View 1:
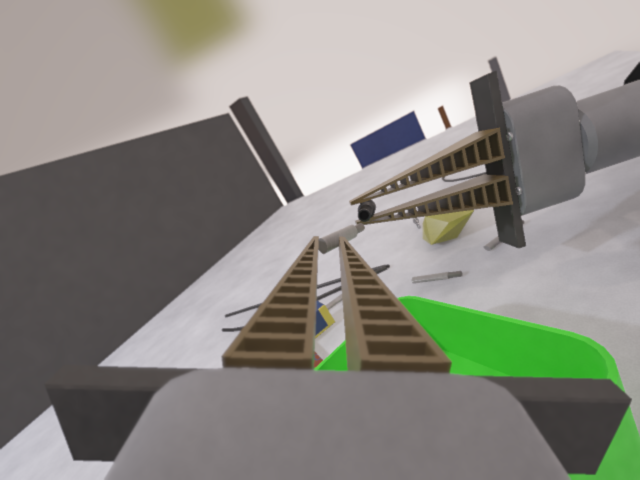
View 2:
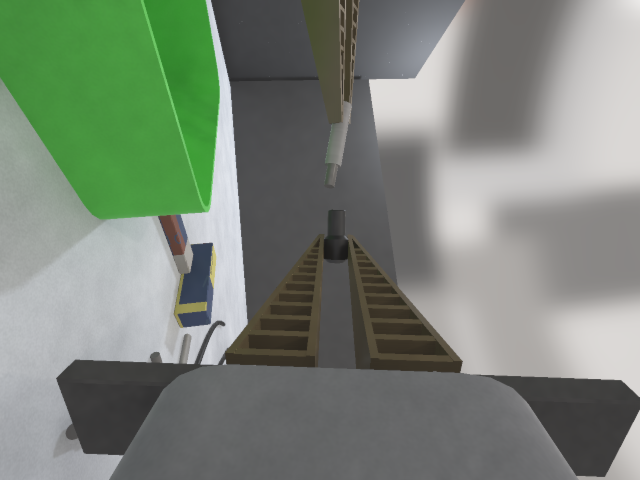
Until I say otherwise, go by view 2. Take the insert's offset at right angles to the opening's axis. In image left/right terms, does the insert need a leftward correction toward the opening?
No
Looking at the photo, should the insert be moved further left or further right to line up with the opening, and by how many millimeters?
Further right, 3.9 mm
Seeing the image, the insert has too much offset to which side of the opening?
The left
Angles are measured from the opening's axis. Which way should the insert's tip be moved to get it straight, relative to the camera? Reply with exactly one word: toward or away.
away
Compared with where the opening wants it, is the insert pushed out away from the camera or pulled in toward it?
Pushed out
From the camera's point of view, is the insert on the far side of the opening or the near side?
The far side
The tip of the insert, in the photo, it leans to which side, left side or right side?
left
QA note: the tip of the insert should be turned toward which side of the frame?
Right
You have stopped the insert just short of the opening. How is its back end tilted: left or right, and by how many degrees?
Right, 8°
